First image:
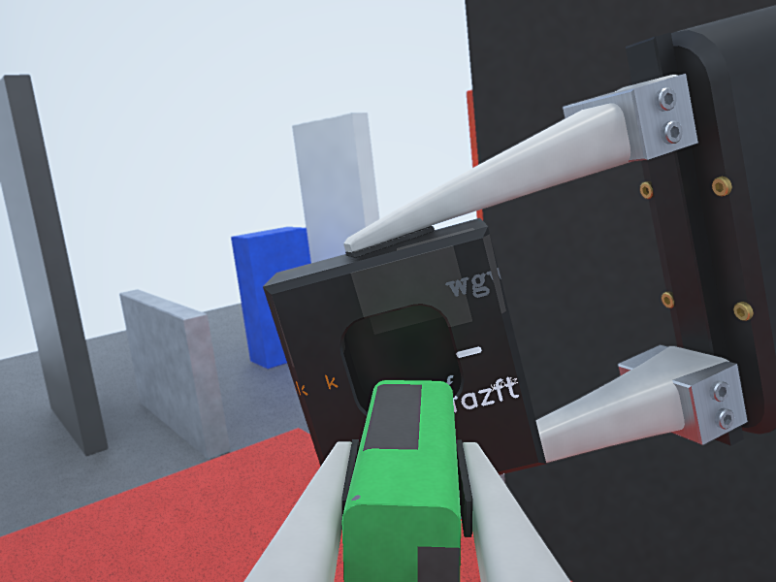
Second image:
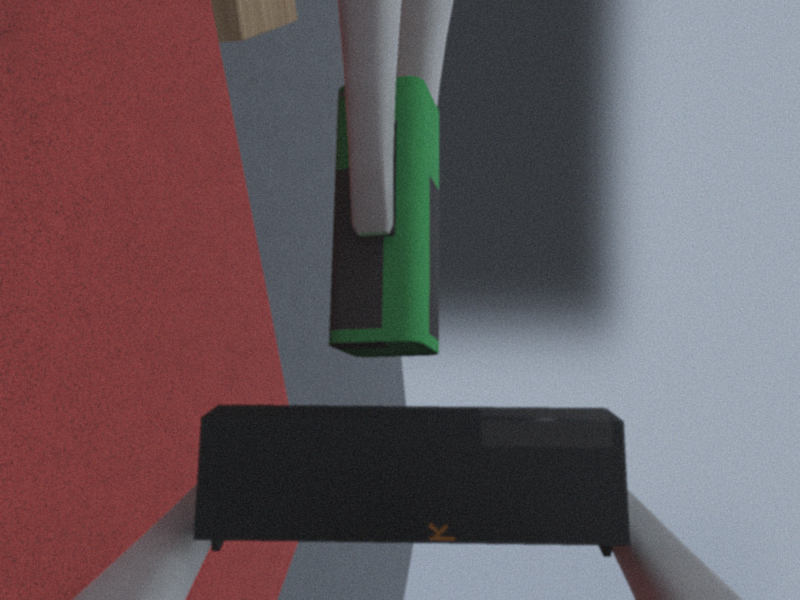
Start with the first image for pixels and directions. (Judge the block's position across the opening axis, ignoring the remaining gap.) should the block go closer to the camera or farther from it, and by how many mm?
closer to the camera, 8.1 mm

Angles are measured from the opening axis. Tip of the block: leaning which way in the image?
Right

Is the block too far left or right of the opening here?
right

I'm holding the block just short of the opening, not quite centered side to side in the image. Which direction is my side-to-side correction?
Leftward.

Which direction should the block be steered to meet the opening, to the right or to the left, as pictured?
It should be steered to the left.

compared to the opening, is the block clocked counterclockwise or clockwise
clockwise

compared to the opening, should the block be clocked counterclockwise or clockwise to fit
counterclockwise

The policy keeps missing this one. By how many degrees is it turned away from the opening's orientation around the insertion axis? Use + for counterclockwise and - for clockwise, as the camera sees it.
-15.0°
